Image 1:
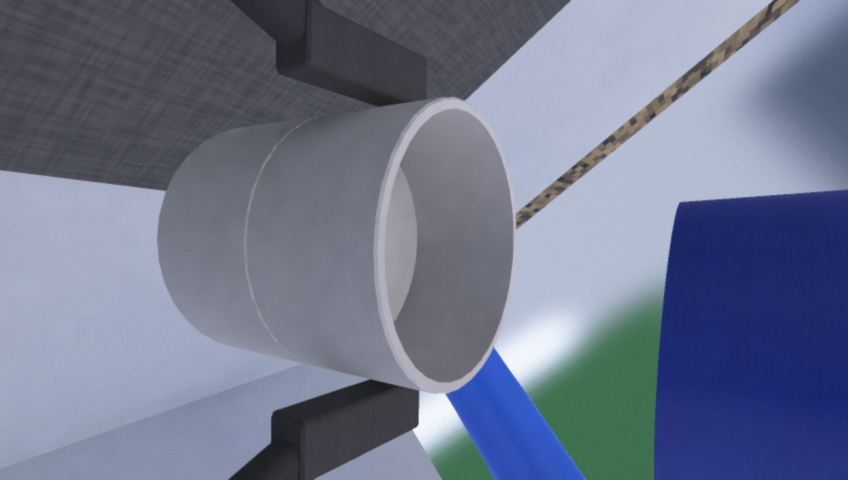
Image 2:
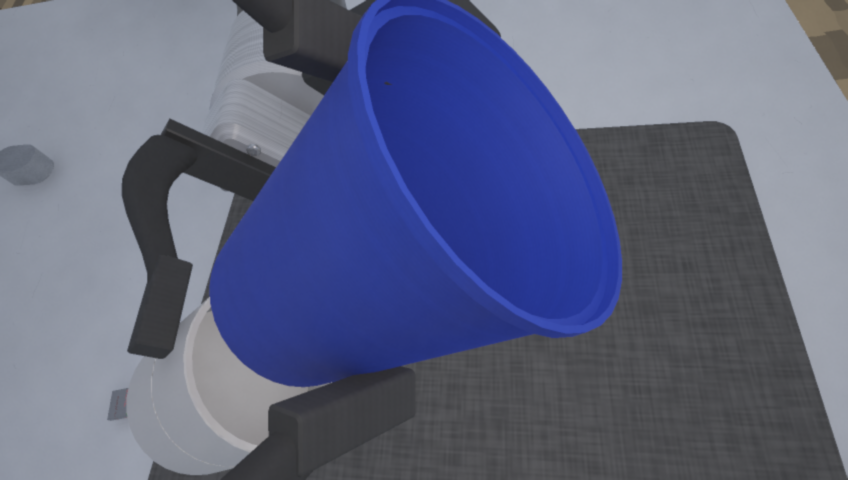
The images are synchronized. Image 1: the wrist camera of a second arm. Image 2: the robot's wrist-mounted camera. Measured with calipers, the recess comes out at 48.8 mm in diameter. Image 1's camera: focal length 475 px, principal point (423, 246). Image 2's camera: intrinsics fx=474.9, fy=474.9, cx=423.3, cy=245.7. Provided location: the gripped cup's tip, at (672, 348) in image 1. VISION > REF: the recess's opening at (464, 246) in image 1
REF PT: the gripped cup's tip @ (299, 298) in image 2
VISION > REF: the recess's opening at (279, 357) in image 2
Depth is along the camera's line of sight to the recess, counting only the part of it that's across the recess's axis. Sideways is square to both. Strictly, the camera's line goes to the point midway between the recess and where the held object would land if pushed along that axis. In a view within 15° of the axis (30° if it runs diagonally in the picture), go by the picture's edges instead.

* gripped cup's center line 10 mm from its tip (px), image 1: (759, 361)
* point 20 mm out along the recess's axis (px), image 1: (575, 250)
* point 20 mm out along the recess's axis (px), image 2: (315, 338)
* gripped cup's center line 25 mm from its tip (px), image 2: (360, 256)
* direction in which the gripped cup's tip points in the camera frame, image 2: [-0.65, 0.40, 0.64]
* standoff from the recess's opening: 34 mm
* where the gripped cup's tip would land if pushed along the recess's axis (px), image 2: (238, 338)
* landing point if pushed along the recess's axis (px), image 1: (455, 319)
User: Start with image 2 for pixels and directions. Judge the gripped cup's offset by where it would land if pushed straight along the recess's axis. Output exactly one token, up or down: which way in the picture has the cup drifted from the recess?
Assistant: up
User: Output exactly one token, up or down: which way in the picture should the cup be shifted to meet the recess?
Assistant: down
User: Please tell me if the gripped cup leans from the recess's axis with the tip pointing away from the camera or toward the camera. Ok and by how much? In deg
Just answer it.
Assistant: away, 1°
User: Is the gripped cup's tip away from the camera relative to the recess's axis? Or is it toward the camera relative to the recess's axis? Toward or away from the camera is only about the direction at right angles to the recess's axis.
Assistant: toward
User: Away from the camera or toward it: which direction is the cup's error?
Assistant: Toward the camera.
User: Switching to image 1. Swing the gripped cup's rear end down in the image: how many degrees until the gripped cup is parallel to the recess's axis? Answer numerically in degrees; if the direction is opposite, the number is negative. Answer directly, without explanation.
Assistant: -1
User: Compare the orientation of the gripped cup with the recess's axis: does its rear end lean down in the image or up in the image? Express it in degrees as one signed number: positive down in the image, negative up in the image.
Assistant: 1
